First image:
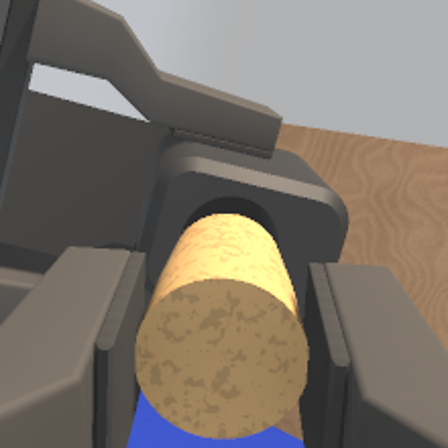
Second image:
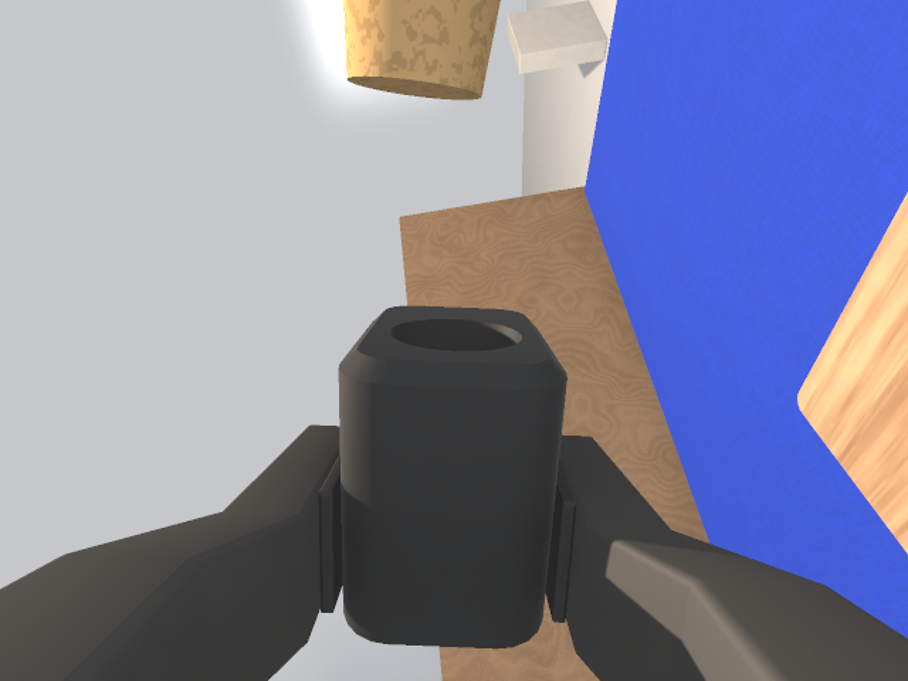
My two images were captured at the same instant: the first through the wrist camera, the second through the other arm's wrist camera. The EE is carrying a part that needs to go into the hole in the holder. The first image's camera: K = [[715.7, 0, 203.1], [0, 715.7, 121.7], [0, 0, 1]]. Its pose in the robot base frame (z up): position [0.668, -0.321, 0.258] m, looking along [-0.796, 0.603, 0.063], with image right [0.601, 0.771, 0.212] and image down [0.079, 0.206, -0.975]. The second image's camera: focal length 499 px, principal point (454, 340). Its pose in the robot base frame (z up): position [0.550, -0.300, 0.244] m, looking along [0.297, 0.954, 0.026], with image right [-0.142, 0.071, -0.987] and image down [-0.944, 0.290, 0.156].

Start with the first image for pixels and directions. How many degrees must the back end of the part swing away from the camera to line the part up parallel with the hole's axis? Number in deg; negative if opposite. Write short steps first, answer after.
If it were straight, the part would be seen about 21° from end-on
It's seen about 23° from end-on
Its back end leans 23 - 21 = 2° away from the camera, so its leading end points towards the camera
So: -2

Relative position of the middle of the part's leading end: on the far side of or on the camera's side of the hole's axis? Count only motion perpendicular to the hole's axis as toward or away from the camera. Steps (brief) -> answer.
The first image: leading end at (226, 265), hole at (229, 244)
The second image: leading end at (415, 89), hole at (455, 333)
Let g be the gap along the axis, d the offset away from the first image's camera, and s the offset to the right in the first image
s ≈ -1.4 mm
In the first image it looks 2.5 mm out along the axis: 0.33 g + 0.94 d + 0.02 s = 2.5
In the second image it looks 26.9 mm out along the axis: 0.97 g + 0.12 d + 0.21 s = 26.9
Solving: g = 29.0 mm, d = -7.5 mm
So: Camera's side

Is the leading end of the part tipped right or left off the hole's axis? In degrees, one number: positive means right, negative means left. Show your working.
Leading end at (226, 265)
20 mm back along its center line: (222, 337)
If it were straight, that would be at (242, 329)
The difference has a component of 21.8 px left
At about 9.17 px/mm, that's 21.8 / 9.17 = 2.4 mm
Its back end leans asin(2.4 / 20) = 7° that way, so its leading end points right
So: 7
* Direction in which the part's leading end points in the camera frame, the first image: [0.05, -0.19, 0.98]
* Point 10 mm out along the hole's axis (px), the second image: (459, 258)
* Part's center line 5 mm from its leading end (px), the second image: (419, 37)
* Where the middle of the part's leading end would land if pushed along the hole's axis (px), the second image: (410, 340)
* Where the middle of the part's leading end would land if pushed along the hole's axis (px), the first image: (211, 208)

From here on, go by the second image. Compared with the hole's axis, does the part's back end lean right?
Yes

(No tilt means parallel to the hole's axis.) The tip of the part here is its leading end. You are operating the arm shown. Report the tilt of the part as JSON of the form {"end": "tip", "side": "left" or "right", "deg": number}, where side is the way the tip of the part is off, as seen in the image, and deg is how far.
{"end": "tip", "side": "left", "deg": 4}

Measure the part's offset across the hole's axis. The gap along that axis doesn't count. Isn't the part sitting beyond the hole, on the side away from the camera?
No

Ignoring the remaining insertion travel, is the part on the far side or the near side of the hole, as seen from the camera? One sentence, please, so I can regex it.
It is on the near side.
